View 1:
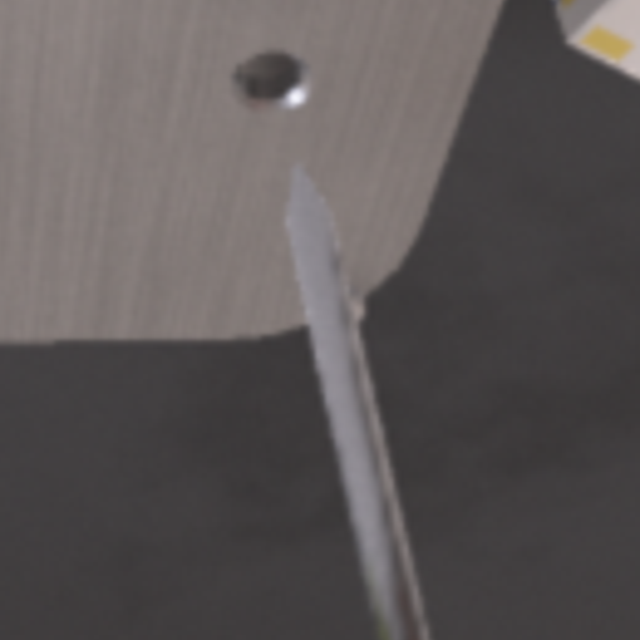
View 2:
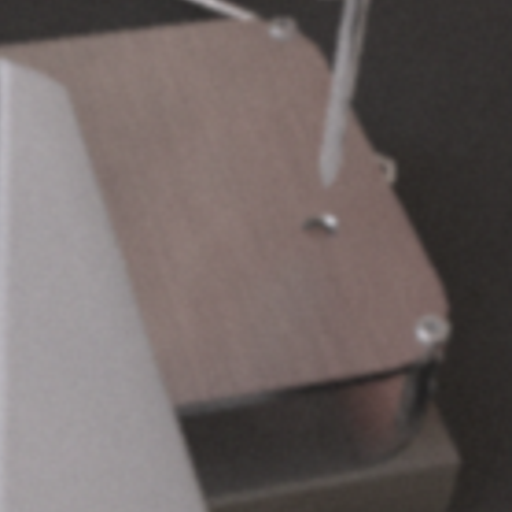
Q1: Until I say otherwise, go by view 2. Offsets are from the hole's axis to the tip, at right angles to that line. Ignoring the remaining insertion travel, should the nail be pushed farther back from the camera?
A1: No.
